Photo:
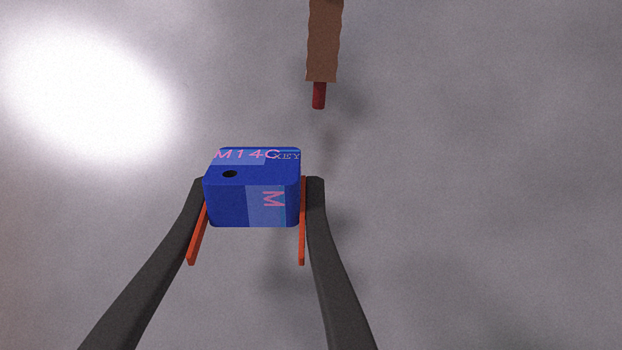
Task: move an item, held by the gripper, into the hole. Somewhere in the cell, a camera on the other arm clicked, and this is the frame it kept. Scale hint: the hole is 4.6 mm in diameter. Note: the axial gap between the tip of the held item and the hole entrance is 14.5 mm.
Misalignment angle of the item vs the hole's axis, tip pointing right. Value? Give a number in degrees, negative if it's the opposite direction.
-3
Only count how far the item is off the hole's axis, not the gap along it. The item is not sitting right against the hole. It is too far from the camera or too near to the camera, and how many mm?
Too far from the camera, by 16.6 mm.
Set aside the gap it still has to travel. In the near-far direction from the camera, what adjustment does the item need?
Move it nearer the camera.
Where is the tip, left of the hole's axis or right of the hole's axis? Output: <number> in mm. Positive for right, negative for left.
+29.5
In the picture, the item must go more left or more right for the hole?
More left
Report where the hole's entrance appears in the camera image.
(229, 173)
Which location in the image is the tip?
(318, 107)
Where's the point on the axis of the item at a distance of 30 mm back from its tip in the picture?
(325, 9)
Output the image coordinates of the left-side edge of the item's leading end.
(311, 107)
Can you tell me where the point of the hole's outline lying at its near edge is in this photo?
(229, 177)
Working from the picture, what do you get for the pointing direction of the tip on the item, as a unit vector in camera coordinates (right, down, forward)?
[-0.06, 0.85, 0.52]
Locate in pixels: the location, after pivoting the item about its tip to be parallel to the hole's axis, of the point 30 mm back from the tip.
(319, 9)
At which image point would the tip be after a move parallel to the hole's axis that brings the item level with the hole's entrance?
(317, 146)
